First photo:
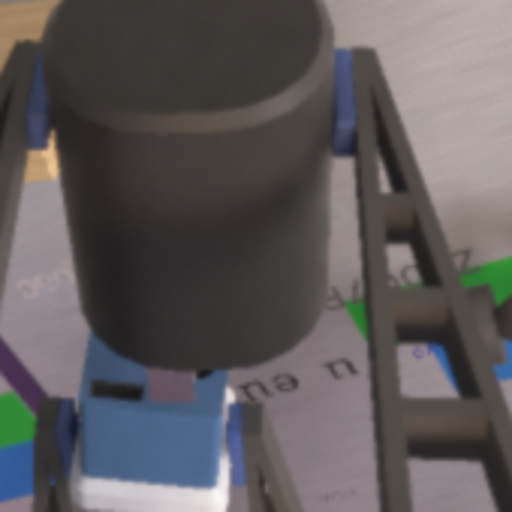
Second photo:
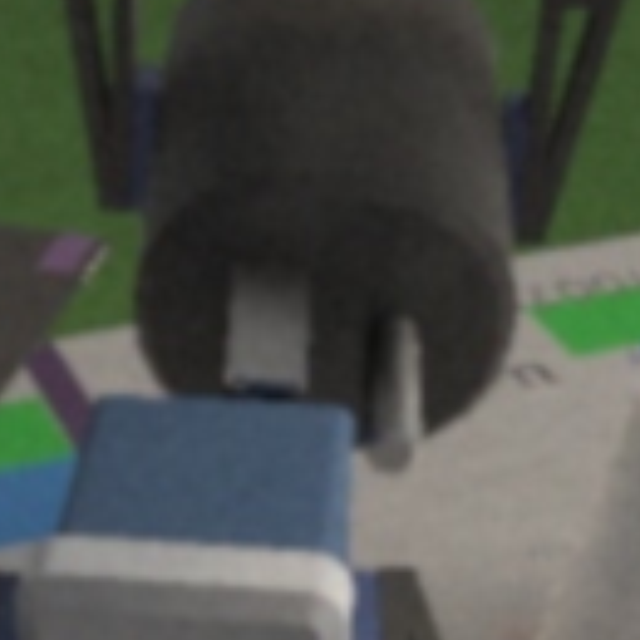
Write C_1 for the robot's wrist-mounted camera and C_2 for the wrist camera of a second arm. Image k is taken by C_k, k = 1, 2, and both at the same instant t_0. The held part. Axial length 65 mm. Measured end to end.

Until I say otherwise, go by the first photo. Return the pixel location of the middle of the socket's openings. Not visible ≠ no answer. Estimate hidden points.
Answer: (157, 357)

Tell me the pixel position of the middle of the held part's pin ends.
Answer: (208, 359)

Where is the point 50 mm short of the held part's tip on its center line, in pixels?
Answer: (192, 118)

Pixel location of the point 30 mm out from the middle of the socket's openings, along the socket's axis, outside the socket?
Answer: (160, 221)

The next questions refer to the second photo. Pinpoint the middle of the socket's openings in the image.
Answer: (223, 492)

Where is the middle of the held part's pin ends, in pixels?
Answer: (320, 450)

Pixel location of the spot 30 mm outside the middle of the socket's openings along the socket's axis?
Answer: (263, 296)

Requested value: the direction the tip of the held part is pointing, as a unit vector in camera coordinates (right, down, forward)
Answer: [-0.05, 0.61, -0.79]

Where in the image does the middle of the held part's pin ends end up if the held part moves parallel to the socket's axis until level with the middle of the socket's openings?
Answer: (316, 477)

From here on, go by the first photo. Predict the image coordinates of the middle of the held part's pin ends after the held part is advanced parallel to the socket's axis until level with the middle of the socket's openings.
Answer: (207, 374)

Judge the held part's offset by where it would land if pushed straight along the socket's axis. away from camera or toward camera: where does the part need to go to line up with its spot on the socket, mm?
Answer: away from camera, 2.6 mm

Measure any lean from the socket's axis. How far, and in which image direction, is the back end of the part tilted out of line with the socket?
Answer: 4.5° to the left

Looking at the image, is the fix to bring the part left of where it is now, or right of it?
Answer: The fix is to bring it left.

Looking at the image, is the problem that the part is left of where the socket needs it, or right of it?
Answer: It's right of it.

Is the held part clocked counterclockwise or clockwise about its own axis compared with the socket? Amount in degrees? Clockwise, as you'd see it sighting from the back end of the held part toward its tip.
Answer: Counterclockwise, 5.2°

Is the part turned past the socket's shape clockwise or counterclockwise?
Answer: counterclockwise

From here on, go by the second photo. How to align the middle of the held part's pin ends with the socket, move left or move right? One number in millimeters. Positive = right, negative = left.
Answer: -7.3

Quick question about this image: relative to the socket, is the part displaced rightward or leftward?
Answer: It's displaced rightward.
